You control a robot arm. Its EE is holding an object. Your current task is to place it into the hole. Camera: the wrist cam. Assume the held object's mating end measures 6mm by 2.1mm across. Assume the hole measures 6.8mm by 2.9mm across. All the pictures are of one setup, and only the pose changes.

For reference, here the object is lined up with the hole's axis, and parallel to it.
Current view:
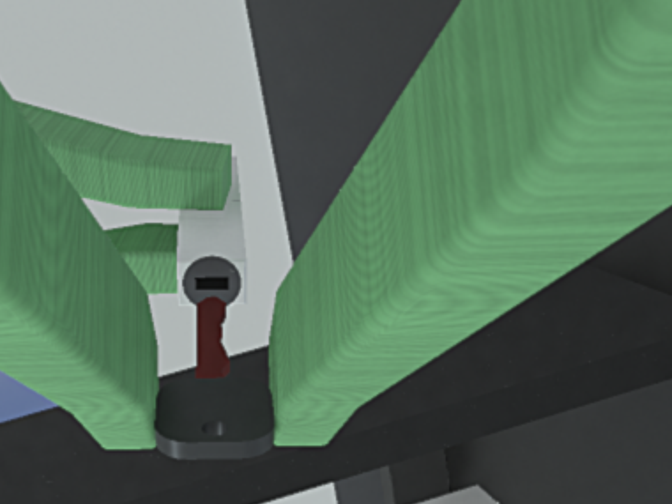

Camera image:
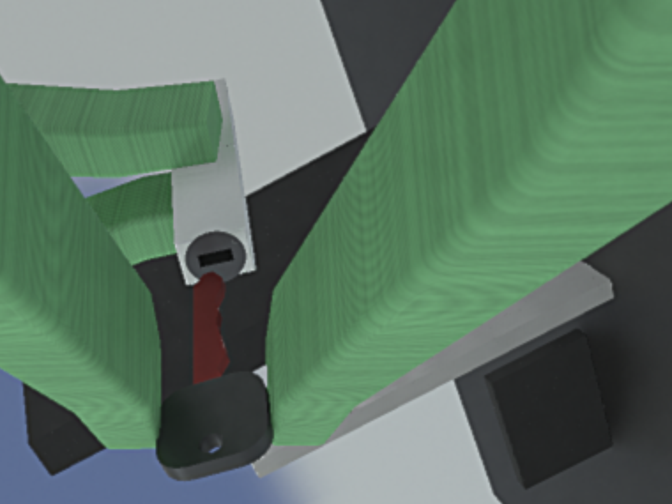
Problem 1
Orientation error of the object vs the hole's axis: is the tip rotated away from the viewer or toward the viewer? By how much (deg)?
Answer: away, 1 degree
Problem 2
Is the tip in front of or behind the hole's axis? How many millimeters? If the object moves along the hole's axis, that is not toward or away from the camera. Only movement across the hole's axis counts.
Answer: behind, 1.1 mm
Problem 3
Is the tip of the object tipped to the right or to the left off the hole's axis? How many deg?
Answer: right, 2 degrees
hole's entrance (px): [215, 257]
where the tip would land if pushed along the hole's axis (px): [208, 263]

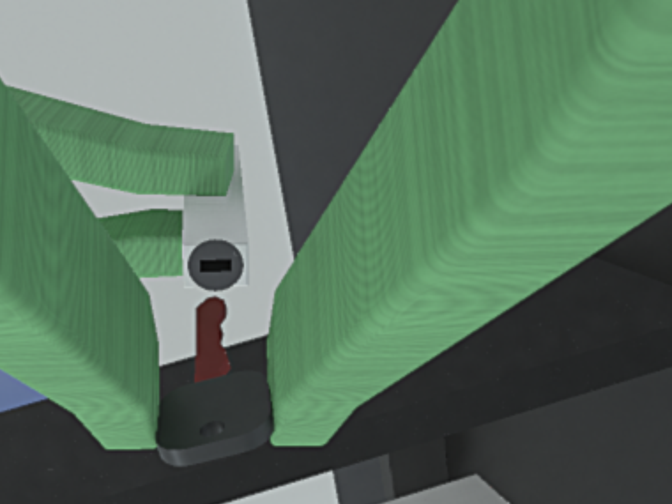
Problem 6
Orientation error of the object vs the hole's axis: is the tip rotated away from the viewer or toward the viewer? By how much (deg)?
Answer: away, 1 degree
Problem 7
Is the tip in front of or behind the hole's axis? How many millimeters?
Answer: in front, 1.2 mm
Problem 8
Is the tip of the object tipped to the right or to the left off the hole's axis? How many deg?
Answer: 0 degrees
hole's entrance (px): [215, 265]
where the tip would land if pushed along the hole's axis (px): [211, 260]

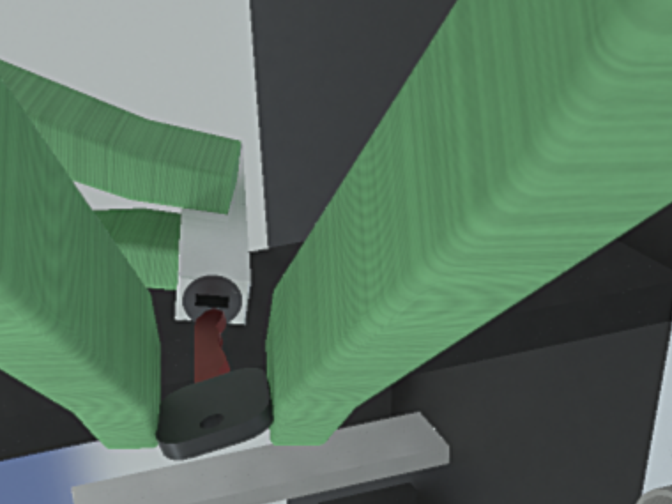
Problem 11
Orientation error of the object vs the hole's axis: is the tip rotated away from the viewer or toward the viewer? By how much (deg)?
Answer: away, 11 degrees
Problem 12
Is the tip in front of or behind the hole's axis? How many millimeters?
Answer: behind, 1.6 mm
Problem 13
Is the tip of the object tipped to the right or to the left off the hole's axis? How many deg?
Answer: left, 1 degree
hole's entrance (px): [212, 301]
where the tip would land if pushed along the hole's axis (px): [211, 307]

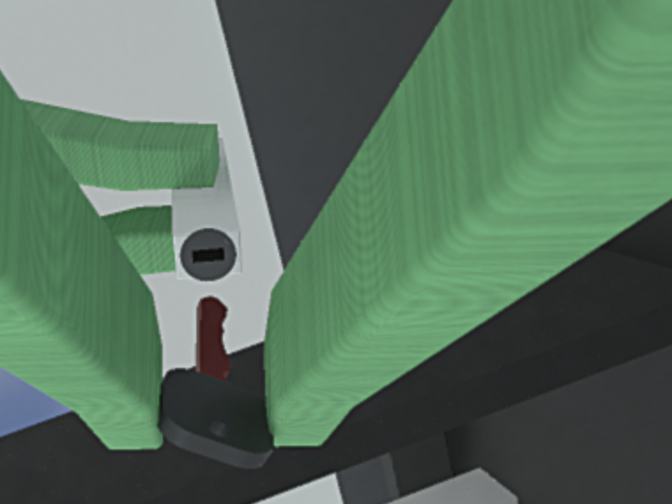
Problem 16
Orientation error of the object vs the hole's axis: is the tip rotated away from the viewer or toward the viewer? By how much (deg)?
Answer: 0 degrees
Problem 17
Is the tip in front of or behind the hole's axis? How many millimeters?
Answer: behind, 1.9 mm
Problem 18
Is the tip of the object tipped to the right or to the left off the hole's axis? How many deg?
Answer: right, 2 degrees
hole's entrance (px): [208, 255]
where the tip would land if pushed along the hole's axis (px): [208, 263]

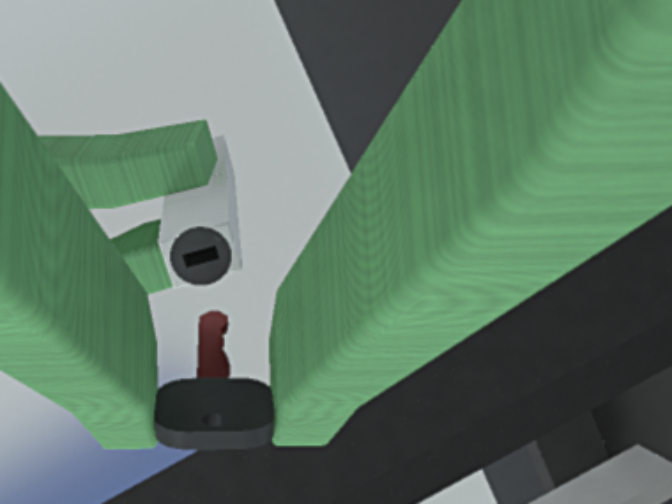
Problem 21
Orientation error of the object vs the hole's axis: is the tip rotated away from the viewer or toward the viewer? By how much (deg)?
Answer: away, 3 degrees
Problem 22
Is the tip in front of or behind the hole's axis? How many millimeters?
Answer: behind, 11.5 mm
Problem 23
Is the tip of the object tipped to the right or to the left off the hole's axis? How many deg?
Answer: 0 degrees
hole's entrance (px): [200, 256]
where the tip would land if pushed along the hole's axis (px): [214, 311]

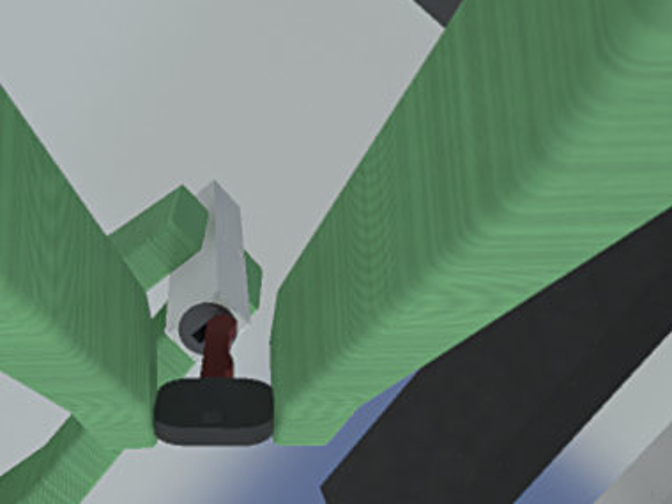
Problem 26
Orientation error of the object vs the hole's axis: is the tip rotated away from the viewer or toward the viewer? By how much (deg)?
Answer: away, 7 degrees
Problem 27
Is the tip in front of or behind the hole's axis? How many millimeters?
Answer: in front, 2.5 mm
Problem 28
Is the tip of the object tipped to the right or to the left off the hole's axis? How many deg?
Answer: right, 3 degrees
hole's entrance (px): [208, 329]
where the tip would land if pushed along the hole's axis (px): [223, 317]
